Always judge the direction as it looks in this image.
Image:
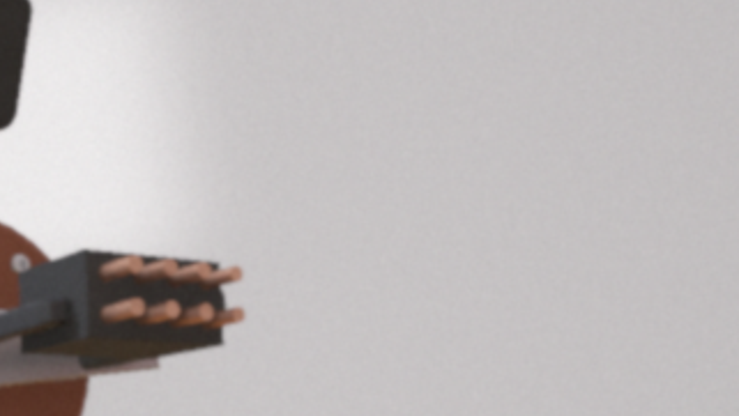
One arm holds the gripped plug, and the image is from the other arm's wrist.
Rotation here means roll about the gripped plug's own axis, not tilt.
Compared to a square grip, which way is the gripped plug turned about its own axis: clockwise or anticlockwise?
Clockwise
